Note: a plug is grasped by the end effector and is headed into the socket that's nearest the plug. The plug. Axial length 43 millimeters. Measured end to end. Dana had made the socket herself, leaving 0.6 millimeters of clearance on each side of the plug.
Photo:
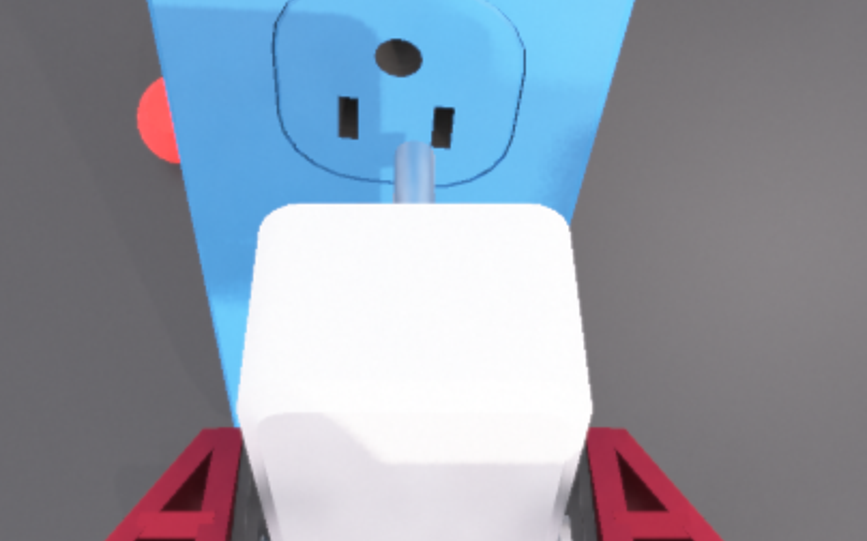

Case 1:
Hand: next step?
Tilt the plug's tail end 5 degrees to the left and 4 degrees away from the viewer, pivoting on its tip. Turn it 3 degrees clockwise, as seen from its tail end. Move the plug 3.7 mm to the left and 2.0 mm toward the viewer. Then push it straight in.
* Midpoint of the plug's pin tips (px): [414, 188]
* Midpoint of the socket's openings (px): [396, 94]
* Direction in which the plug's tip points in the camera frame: [0.00, -0.80, 0.60]
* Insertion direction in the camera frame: [0.09, -0.83, 0.55]
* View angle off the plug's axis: 44 degrees
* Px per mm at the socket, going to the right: 7.7
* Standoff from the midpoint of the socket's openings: 14.0 mm
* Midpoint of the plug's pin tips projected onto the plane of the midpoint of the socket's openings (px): [423, 109]
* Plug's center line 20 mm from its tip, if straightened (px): [398, 321]
